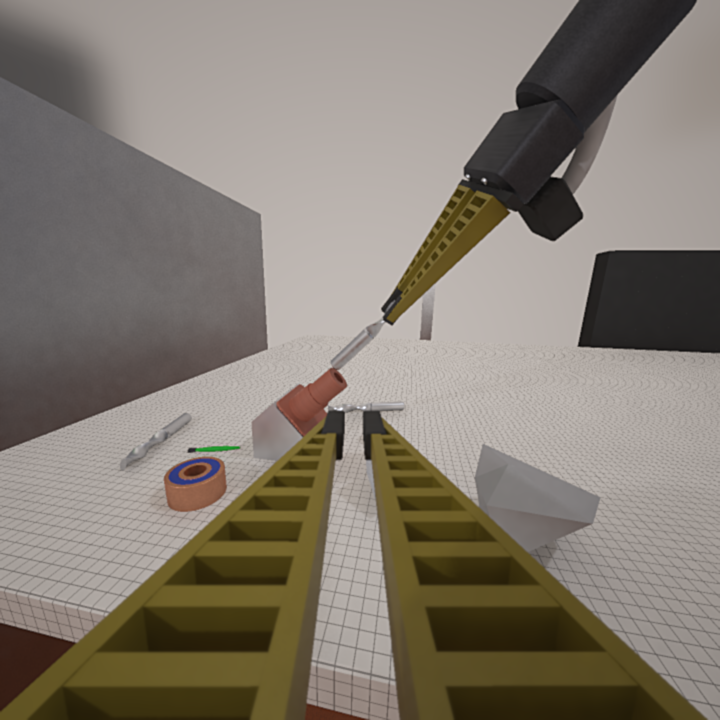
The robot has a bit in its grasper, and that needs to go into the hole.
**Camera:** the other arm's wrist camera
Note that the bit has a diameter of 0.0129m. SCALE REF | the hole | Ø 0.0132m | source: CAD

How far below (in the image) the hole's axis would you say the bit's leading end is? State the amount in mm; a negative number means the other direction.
-11.5
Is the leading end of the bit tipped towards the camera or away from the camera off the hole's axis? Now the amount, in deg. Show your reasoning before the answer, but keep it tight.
If it were straight, the bit would be seen about 70° from end-on
It's seen about 66° from end-on
Its rear end leans 70 - 66 = 4° towards the camera, so its leading end points away from the camera
So: away, 4°
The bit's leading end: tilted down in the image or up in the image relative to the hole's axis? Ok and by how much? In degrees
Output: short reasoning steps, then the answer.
Leading end at (334, 365)
50 mm back along its center line: (370, 332)
If it were straight, that would be at (372, 333)
The difference has a component of 2.1 px up in the image
At about 1.07 px/mm, that's 2.1 / 1.07 = 2.0 mm
Its rear end leans asin(2.0 / 50) = 2° that way, so its leading end points down in the image
So: down, 2°
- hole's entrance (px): (338, 377)
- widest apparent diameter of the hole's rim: 13 px
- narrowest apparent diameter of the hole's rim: 5 px
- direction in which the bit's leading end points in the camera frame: [-0.70, 0.62, 0.36]
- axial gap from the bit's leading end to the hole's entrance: 4.1 mm
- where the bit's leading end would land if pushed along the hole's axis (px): (331, 368)
